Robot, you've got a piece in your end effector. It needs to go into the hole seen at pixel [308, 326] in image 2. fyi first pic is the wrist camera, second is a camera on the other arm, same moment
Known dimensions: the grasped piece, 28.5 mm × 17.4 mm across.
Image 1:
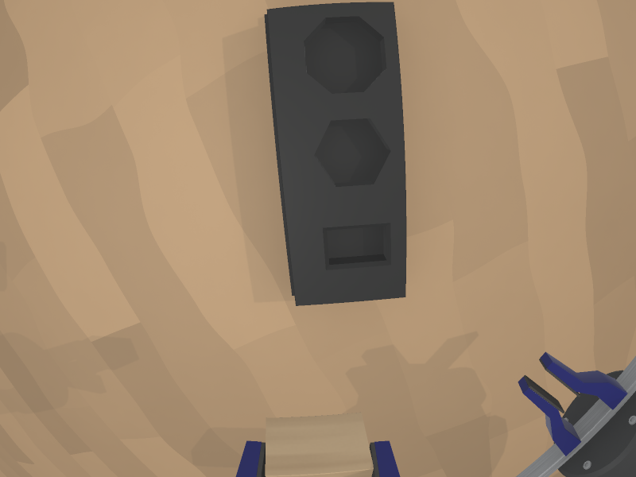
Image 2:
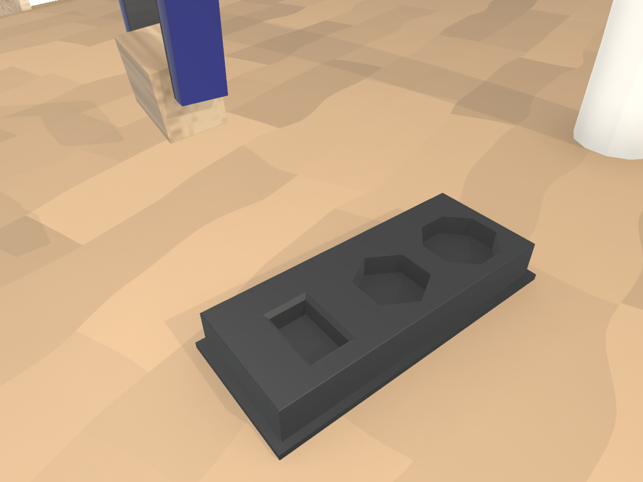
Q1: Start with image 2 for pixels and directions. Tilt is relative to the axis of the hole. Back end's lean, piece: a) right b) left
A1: b
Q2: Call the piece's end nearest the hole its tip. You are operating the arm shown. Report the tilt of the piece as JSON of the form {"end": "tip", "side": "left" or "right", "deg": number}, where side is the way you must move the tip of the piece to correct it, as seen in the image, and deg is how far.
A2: {"end": "tip", "side": "left", "deg": 4}
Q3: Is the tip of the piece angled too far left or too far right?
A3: Too far right
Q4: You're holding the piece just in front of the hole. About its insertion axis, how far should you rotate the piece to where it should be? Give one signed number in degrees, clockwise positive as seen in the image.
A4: -5°
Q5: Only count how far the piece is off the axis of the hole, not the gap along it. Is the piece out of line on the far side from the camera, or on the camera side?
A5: On the far side from the camera, 8.2 mm.
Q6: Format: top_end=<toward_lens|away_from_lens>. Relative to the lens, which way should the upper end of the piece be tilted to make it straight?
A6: top_end=away_from_lens
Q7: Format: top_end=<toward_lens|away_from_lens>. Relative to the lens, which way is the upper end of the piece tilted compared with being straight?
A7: top_end=toward_lens
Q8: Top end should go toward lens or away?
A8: away
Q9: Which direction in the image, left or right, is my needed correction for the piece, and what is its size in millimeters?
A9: Right, 34.6 mm
